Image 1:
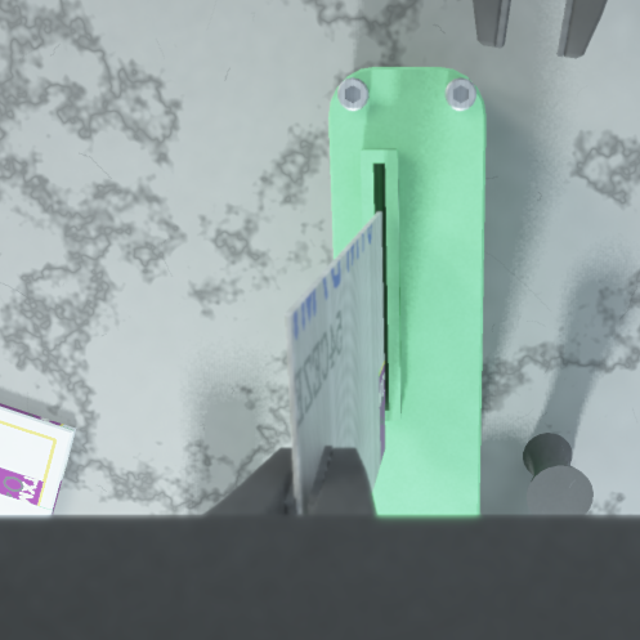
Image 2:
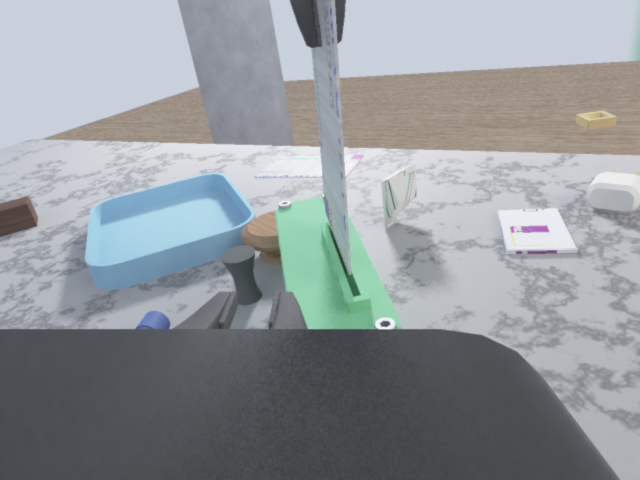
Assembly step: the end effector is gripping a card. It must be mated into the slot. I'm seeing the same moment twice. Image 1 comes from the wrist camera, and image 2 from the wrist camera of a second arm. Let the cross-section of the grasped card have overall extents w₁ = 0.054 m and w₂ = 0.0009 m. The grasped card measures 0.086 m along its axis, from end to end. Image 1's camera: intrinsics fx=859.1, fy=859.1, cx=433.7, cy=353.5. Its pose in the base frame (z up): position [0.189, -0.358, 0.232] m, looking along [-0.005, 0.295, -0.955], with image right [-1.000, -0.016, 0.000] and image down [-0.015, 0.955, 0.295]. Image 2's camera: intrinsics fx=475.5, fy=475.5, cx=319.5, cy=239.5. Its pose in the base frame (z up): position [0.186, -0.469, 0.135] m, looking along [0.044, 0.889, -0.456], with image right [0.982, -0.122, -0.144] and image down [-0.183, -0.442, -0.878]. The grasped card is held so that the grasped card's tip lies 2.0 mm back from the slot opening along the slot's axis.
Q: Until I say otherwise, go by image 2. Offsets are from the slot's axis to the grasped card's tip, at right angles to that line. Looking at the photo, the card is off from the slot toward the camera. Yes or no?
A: No
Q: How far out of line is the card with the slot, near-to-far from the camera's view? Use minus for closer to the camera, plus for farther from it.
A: +9 mm
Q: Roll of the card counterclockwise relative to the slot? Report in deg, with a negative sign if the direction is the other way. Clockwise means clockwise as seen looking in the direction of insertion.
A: 0
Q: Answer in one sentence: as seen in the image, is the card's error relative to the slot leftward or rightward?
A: Its error is leftward.
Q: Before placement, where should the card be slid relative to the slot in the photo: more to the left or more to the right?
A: It should be slid more to the right.
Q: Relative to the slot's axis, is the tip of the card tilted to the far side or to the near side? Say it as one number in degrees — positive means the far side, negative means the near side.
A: 0
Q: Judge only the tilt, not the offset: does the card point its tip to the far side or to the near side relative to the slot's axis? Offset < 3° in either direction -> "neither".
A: neither
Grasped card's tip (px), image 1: [381, 334]
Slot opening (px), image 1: [381, 292]
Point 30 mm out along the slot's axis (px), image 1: [372, 328]
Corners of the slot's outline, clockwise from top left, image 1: [372, 162], [385, 162], [389, 410], [378, 410]
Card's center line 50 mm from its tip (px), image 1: [345, 417]
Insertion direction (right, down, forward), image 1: [0.00, -0.30, 0.96]
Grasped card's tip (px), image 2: [336, 239]
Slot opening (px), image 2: [341, 255]
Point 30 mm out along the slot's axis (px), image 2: [330, 179]
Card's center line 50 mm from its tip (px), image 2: [326, 108]
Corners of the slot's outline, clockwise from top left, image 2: [326, 225], [332, 224], [361, 295], [353, 296]
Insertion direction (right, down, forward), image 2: [0.14, 0.88, 0.46]
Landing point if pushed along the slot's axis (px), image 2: [337, 244]
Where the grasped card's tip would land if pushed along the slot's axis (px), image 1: [382, 332]
